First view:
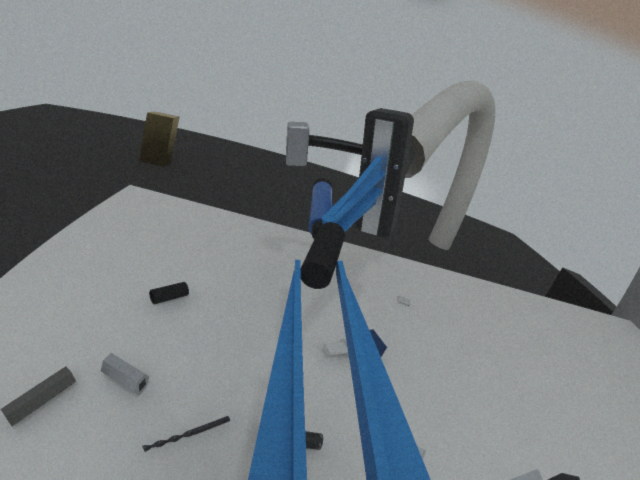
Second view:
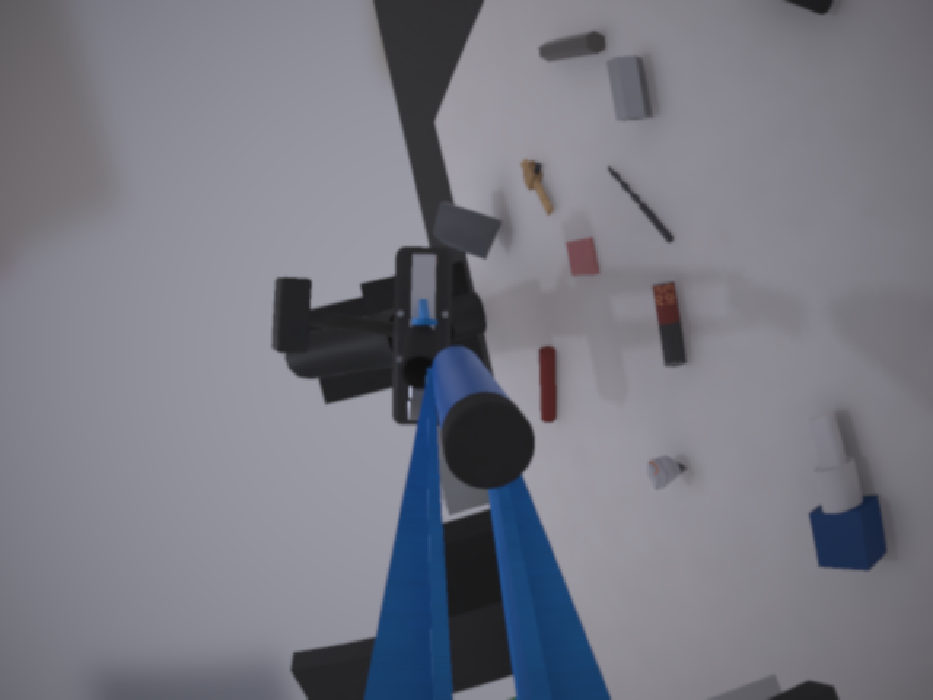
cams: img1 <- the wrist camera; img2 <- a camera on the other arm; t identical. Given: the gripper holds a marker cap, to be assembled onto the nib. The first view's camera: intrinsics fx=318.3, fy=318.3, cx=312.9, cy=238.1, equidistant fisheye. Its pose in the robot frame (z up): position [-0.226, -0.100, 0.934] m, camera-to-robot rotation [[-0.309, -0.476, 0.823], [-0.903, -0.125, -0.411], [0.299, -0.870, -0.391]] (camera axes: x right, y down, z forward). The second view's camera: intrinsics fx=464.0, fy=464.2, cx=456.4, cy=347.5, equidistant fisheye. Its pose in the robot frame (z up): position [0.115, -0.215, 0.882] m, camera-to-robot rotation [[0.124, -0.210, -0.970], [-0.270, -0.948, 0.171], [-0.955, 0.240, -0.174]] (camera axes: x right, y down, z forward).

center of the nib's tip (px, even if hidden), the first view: (320, 239)
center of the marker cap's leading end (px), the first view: (331, 233)
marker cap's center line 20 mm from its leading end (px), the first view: (324, 251)
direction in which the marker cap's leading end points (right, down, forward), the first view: [0.24, -0.50, 0.83]
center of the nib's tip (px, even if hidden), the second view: (453, 362)
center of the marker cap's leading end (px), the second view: (420, 372)
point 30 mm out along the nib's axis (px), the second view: (448, 351)
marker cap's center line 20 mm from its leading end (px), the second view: (420, 355)
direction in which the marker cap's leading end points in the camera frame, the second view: [0.06, 0.34, -0.94]
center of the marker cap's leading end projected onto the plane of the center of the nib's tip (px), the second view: (420, 379)
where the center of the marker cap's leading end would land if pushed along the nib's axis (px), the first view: (331, 223)
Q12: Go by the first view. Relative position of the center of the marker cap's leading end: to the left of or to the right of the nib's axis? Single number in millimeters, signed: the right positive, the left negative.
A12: 7.2
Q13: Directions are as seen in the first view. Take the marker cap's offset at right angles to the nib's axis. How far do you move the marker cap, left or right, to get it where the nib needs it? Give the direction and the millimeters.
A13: 7.2 mm left
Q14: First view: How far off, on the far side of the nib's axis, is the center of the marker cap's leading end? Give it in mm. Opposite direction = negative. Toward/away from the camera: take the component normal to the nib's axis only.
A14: -11.8
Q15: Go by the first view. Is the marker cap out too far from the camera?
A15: No
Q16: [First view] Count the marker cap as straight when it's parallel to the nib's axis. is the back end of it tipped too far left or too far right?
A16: left
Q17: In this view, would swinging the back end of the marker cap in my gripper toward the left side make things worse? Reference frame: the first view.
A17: Yes
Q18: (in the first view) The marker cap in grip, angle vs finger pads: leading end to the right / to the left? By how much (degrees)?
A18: 16.5 deg right
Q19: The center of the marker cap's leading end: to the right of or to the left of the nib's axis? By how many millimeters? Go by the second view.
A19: 12.4 mm left
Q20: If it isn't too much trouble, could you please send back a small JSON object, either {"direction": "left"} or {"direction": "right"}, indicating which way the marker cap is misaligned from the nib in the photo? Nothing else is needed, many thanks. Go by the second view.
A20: {"direction": "left"}
